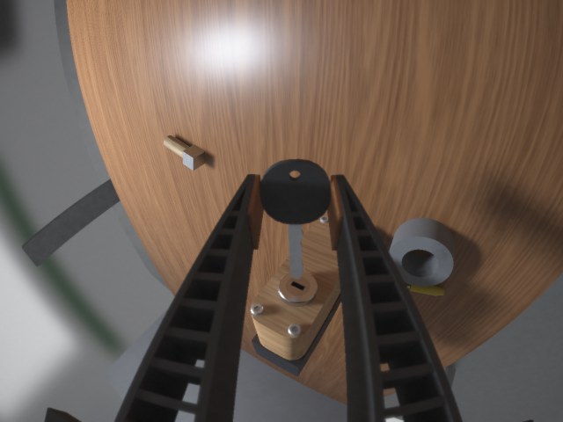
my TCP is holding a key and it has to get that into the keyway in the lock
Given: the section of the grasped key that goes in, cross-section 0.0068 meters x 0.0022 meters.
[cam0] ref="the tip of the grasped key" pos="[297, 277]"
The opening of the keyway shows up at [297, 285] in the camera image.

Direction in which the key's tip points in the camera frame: [0.06, 0.84, 0.54]
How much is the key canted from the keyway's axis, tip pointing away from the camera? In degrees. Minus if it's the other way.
-6
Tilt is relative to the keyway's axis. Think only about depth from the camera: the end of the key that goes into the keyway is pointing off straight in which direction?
Toward the camera
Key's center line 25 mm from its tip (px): [296, 237]
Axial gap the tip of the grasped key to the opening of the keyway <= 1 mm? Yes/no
No
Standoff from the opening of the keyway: 11.4 mm
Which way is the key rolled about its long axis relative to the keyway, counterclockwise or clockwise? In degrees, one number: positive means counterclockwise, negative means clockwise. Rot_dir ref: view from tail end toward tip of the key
29
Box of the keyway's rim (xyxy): [290, 281, 305, 290]
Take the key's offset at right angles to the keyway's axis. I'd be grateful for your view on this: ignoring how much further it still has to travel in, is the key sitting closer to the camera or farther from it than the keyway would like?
closer
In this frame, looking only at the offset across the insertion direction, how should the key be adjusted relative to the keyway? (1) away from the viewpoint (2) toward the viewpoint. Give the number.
1
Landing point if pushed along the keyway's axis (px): [297, 290]
